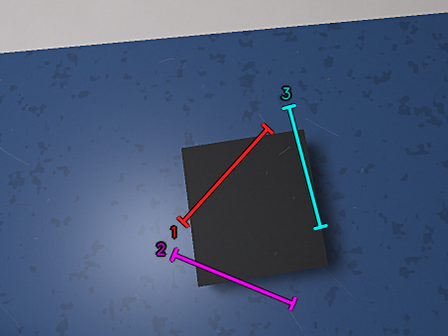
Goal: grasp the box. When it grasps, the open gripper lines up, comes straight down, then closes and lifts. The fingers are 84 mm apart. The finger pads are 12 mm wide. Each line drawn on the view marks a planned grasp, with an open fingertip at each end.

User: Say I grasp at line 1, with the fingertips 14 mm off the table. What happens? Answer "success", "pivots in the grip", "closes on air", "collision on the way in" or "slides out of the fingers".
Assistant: slides out of the fingers
